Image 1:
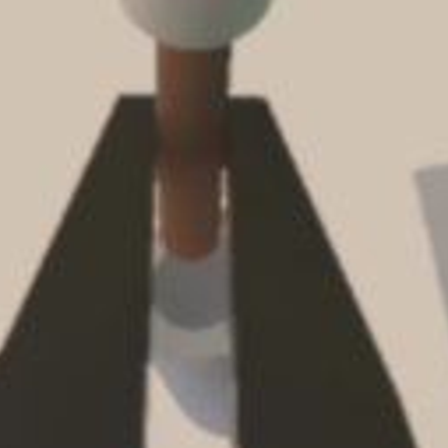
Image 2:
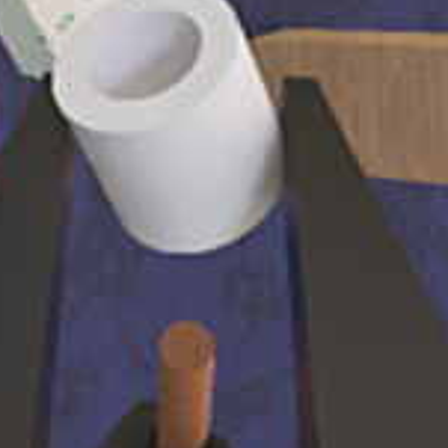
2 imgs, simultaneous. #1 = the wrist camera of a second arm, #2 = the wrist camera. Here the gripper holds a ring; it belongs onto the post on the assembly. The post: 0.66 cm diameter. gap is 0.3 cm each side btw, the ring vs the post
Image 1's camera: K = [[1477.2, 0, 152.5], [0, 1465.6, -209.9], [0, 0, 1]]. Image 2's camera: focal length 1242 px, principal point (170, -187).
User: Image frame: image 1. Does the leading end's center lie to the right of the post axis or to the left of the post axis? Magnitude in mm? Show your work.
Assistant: Leading end at (200, 281), post at (189, 231)
Gap along the axis ≈ 25.5 mm
Pushed straight on, it lands at (204, 189)
Its miss has a component of 13.6 px to the right
Scale that way ≈ 9.49 px/mm
Offset = 13.6 / 9.49 = 1.4 mm
So: right, 1.4 mm
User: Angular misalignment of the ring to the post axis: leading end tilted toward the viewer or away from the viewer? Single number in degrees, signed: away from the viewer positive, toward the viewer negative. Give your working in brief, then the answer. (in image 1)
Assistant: Leading end at (200, 281)
10 mm back along its center line: (223, 322)
If it were straight, that would be at (199, 311)
The difference has a component of 11.1 px toward the viewer
At about 7.95 px/mm, that's 11.1 / 7.95 = 1.4 mm
Its back end leans asin(1.4 / 10) = 8° that way, so its leading end points away from the viewer
So: 8
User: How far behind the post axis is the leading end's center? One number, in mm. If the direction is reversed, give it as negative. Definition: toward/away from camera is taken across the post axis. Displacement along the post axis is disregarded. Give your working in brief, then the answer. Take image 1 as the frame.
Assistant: Image 1: leading end at (200, 281), post at (189, 231)
Image 2: leading end at (201, 175), post at (187, 346)
Let g be the gap along the axis, d the offset away from image 1's camera, and s the offset to the right in image 1
s ≈ 1.4 mm
In image 1 it looks 5.7 mm out along the axis: 0.39 g - 0.92 d + 0.01 s = 5.7
In image 2 it looks 17.7 mm out along the axis: 0.53 g + 0.78 d + 0.32 s = 17.7
Solving: g = 25.6 mm, d = 4.7 mm
So: 4.7
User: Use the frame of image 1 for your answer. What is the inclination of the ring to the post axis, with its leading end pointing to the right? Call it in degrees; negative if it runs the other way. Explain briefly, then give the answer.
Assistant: Leading end at (200, 281)
10 mm back along its center line: (223, 322)
If it were straight, that would be at (199, 311)
The difference has a component of 24.3 px to the right
At about 8.05 px/mm, that's 24.3 / 8.05 = 3.0 mm
Its back end leans asin(3.0 / 10) = 17° that way, so its leading end points to the left
So: -17
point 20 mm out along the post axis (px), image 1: (187, 302)
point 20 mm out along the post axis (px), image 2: (193, 242)
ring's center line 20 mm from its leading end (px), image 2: (144, 53)
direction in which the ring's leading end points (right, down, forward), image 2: [0.31, 0.79, 0.54]
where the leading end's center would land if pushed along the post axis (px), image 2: (192, 310)
